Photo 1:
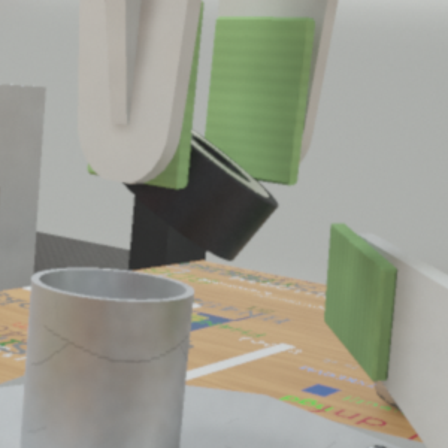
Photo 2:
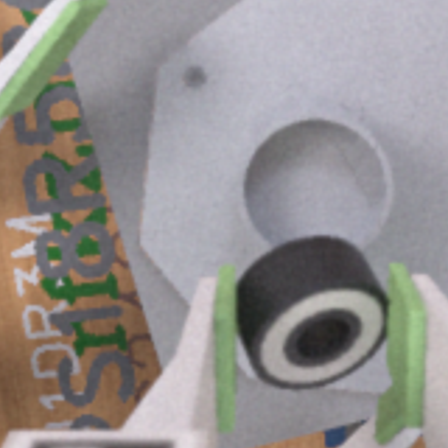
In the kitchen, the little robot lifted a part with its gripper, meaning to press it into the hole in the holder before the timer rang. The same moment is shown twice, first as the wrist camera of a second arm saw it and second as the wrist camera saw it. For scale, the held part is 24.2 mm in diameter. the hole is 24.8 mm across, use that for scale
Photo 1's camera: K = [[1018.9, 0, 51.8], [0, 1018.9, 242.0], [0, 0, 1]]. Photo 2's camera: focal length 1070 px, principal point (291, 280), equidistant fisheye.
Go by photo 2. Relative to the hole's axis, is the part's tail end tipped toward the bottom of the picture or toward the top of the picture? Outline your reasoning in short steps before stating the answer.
Leading end at (299, 292)
10 mm back along its center line: (321, 335)
If it were straight, that would be at (302, 310)
The difference has a component of 27.9 px toward the bottom of the picture
At about 6.1 px/mm, that's 27.9 / 6.1 = 4.6 mm
Its tail end leans asin(4.6 / 10) = 27° that way, so its leading end points toward the top of the picture
=> Down
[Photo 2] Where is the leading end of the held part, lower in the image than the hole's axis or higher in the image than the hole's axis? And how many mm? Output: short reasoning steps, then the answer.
Leading end at (299, 292), hole at (315, 190)
Gap along the axis ≈ 14.5 mm
Pushed straight in, it lands at (296, 269)
Its miss has a component of 78.7 px toward the bottom of the picture
Scale that way ≈ 5.57 px/mm
Offset = 78.7 / 5.57 = 14.1 mm
=> 14.1 mm lower
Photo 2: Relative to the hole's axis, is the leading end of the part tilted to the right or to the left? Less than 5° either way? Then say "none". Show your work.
Leading end at (299, 292)
10 mm back along its center line: (321, 335)
If it were straight, that would be at (302, 310)
The difference has a component of 19.8 px to the right
At about 6.41 px/mm, that's 19.8 / 6.41 = 3.1 mm
Its tail end leans asin(3.1 / 10) = 18° that way, so its leading end points to the left
=> Left
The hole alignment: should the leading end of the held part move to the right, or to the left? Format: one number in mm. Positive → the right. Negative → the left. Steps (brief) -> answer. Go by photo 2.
Leading end at (299, 292), hole at (315, 190)
Gap along the axis ≈ 14.5 mm
Pushed straight in, it lands at (296, 269)
Its miss has a component of 17.9 px to the left
Scale that way ≈ 5.72 px/mm
Offset = 17.9 / 5.72 = 3.1 mm
=> 3.1
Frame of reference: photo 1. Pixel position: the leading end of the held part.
(171, 209)
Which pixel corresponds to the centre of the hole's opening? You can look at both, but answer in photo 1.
(112, 283)
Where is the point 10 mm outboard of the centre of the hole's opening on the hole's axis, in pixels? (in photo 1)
(117, 224)
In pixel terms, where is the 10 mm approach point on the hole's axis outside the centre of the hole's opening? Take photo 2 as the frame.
(318, 201)
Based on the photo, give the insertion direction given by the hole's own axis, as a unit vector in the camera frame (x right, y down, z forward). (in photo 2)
[-0.03, -0.27, 0.96]
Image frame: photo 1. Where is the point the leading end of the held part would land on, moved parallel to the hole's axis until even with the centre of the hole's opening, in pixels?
(163, 302)
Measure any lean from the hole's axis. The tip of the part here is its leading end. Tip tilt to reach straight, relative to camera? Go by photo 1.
5° toward the camera.
